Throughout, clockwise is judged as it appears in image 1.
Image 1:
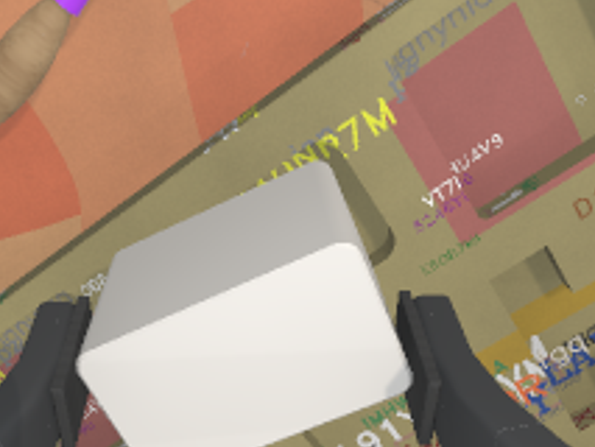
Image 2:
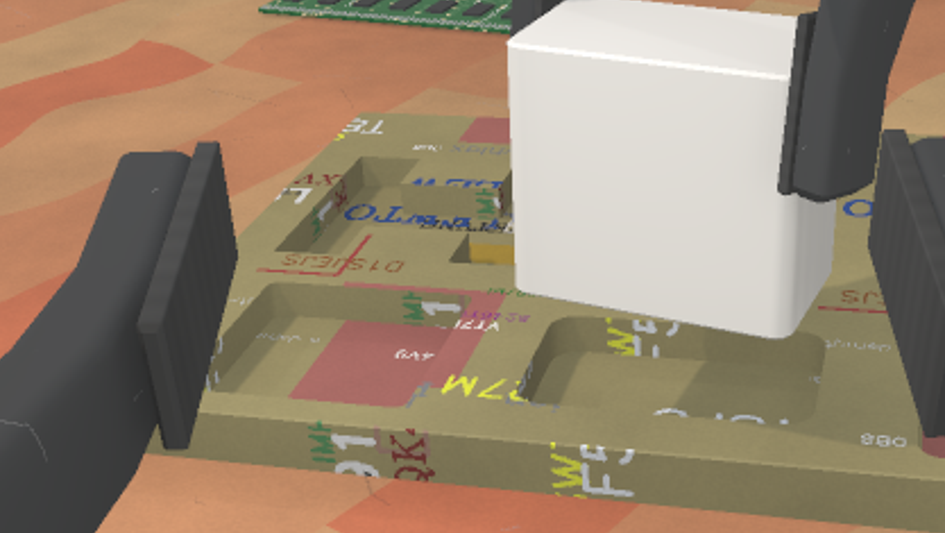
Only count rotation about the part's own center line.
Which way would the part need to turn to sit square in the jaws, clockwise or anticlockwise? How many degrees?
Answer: Clockwise, 24.3 degrees
